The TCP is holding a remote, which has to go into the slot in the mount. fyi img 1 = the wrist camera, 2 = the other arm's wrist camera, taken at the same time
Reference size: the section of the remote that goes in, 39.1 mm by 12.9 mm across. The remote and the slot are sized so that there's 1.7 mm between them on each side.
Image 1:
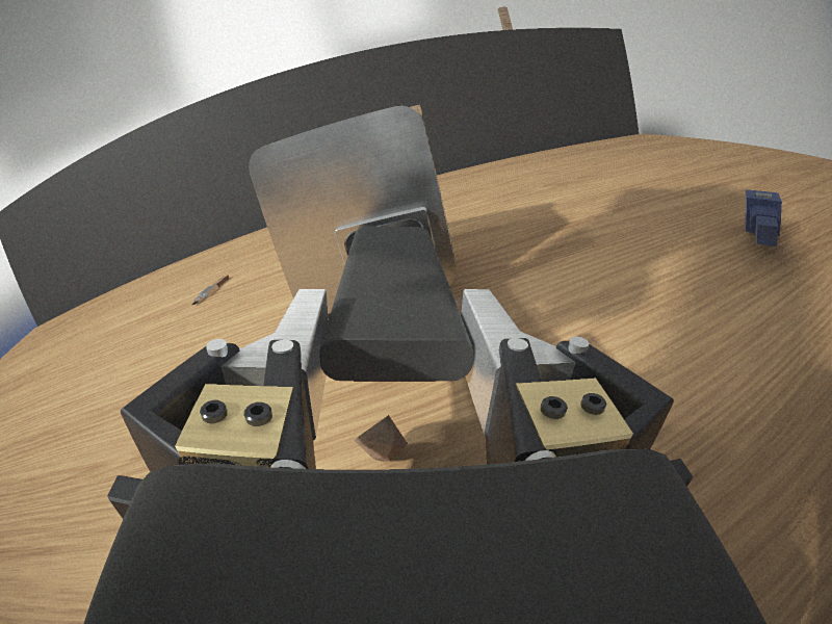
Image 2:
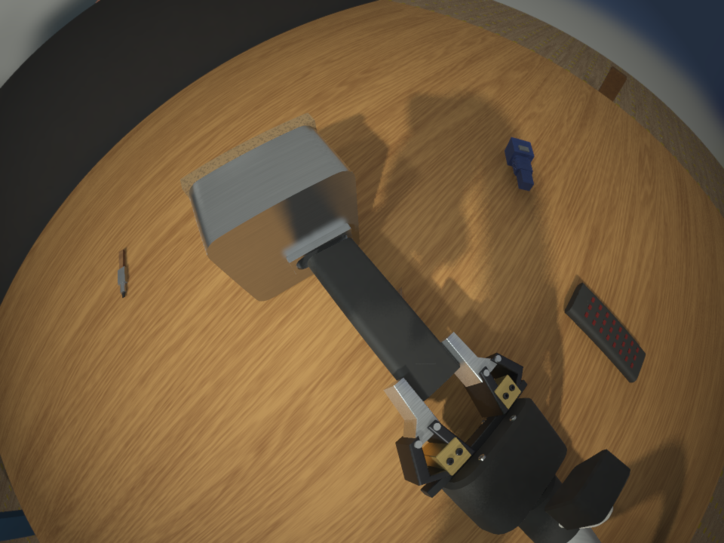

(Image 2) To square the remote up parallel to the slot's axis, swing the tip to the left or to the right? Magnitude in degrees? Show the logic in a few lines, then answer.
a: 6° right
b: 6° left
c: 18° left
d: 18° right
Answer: Tip at [329, 251]
50 mm back along its center line: [372, 303]
If it were straight, that would be at [366, 308]
The difference has a component of 7.1 px to the right
At about 1.49 px/mm, that's 7.1 / 1.49 = 4.8 mm
Its back end leans asin(4.8 / 50) = 6° that way, so its tip points to the left
=> a
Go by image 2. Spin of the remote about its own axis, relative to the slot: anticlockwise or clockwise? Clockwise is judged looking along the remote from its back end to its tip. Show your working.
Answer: Across its tip, its midline runs from [307, 262] to [350, 240]
Matched to the slot, that would run from [308, 266] to [351, 237]
So it's rolled about 16° clockwise
=> clockwise
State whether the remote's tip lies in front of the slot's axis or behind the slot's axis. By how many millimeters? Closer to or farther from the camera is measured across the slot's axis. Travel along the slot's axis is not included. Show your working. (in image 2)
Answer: Image 2: tip at [329, 251], slot at [323, 252]
Image 1: tip at [392, 238], slot at [384, 240]
Let g be the gap along the axis, d the offset away from image 2's camera, and s the offset to the right in image 2
s ≈ 4.8 mm
In image 2 it looks 1.8 mm out along the axis: 0.89 g + 0.45 d - 0.01 s = 1.8
In image 1 it looks 3.5 mm across the axis (right is positive): 0.64 d + 0.77 s = 3.5
Solving: g = 2.2 mm, d = -0.3 mm
=> in front, 0.3 mm
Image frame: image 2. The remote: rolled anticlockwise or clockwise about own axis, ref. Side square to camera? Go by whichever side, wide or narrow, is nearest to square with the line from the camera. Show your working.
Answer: Across its tip, its midline runs from [307, 262] to [350, 240]
Square to the camera, that would run from [309, 267] to [350, 234]
So it's rolled about 26° clockwise
=> clockwise
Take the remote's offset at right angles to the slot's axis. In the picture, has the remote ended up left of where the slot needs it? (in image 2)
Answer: No
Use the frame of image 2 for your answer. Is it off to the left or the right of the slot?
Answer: right
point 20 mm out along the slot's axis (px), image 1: [380, 252]
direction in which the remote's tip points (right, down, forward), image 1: [-0.07, -0.42, 0.91]
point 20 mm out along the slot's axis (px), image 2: [336, 274]
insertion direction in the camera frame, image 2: [-0.53, -0.78, 0.33]
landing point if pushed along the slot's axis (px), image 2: [328, 248]
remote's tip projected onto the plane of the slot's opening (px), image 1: [392, 237]
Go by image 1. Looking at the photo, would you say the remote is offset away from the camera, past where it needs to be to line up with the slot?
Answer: No
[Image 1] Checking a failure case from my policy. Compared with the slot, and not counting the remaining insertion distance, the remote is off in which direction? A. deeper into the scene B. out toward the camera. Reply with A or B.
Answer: B
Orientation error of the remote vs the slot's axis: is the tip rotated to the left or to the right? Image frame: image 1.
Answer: left
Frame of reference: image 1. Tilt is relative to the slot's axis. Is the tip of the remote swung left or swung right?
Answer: It's swung left.
